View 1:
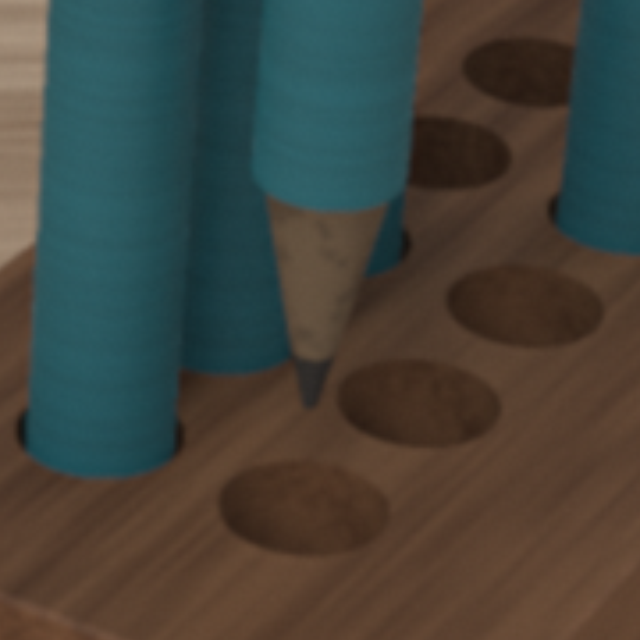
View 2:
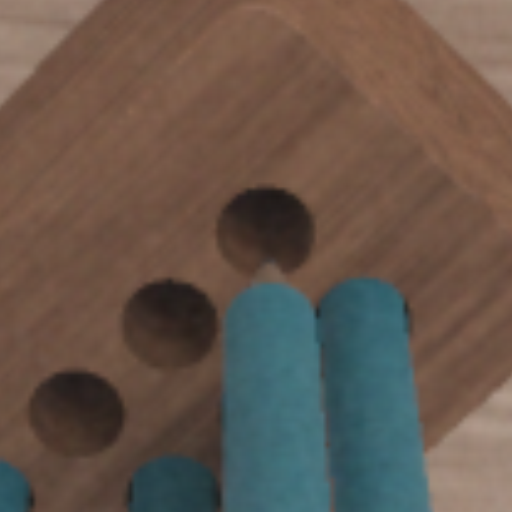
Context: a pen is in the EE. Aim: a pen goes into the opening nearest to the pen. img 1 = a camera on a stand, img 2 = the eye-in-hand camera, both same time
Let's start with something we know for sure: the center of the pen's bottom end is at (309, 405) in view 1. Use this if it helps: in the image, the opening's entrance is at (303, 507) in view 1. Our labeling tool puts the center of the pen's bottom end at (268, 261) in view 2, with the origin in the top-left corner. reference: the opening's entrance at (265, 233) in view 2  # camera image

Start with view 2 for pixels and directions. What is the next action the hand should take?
It's lined up and straight, so guide it straight in.
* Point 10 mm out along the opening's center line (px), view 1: (315, 372)
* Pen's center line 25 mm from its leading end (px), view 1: (338, 50)
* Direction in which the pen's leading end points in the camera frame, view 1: [-0.11, 0.87, 0.48]
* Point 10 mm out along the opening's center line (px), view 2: (266, 270)
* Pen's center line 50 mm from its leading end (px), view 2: (276, 480)
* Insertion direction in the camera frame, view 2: [-0.01, -0.43, 0.90]
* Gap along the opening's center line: 8 mm
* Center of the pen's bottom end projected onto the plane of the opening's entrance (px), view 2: (267, 232)
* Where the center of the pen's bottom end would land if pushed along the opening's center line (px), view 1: (300, 508)

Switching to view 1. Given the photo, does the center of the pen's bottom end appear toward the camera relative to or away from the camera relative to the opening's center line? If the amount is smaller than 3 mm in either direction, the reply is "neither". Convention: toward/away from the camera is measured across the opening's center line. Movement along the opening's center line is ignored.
neither

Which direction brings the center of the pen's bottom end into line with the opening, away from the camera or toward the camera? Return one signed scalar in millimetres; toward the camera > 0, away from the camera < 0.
0
